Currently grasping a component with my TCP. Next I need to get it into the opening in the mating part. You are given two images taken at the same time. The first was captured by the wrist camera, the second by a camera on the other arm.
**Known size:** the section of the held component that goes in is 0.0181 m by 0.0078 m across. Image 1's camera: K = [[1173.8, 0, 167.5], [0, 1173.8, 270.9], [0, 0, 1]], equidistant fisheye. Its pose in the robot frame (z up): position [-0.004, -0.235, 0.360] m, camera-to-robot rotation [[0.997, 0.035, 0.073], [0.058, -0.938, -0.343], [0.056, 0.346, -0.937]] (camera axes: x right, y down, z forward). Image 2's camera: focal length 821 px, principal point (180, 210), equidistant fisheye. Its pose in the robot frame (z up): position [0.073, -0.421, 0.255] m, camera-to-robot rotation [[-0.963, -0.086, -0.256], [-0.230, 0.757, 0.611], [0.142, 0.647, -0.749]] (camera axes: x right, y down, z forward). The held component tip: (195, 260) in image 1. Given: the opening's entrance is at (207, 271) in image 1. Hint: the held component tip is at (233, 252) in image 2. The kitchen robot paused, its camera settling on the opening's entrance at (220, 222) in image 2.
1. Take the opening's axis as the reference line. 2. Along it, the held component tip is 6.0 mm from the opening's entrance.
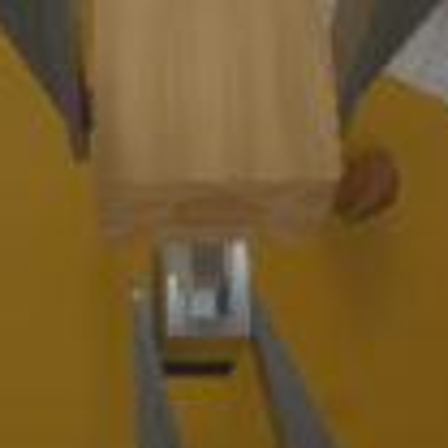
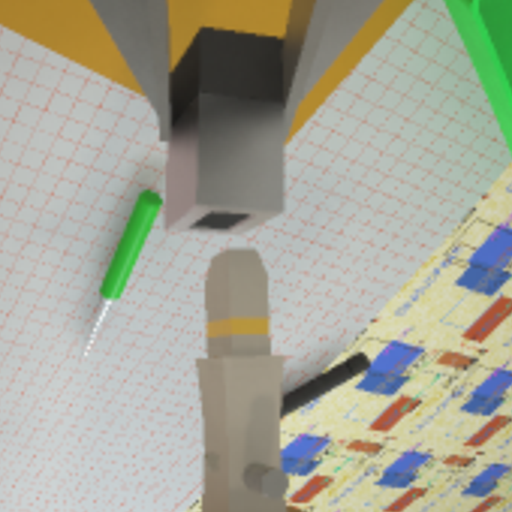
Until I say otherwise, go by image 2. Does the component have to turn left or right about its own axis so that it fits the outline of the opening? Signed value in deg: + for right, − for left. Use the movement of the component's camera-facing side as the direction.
0.1
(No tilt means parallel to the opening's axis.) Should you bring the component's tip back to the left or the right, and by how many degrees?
The right, 3.7°
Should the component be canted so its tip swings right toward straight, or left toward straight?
Right
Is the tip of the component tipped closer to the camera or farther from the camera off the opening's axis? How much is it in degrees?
Closer, 1.6 degrees
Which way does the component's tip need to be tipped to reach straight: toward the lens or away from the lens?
Away from the lens, by 1.6°.
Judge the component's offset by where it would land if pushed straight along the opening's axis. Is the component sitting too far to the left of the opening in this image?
No
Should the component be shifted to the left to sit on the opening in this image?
Yes
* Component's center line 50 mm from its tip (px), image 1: (204, 158)
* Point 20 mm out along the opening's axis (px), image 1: (218, 238)
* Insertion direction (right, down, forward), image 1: [-0.08, 0.32, 0.95]
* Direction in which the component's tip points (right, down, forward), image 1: [-0.01, 0.32, 0.95]
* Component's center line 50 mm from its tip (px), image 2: (242, 495)
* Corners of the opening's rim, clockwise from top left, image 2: (188, 228), (212, 212), (255, 215), (227, 231)
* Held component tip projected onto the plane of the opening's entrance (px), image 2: (234, 223)
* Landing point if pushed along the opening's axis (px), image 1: (192, 269)
